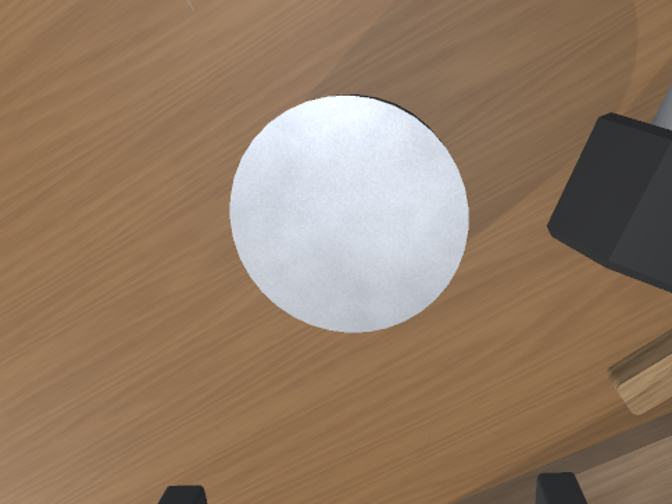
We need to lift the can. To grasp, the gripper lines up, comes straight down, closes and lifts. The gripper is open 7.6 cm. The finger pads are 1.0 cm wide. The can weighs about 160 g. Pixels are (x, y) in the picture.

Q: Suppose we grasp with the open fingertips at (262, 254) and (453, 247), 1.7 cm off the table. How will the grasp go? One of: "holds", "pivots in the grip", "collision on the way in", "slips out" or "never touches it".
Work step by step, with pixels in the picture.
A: Way in: a finger hits the can at (459, 244).
Answer: collision on the way in
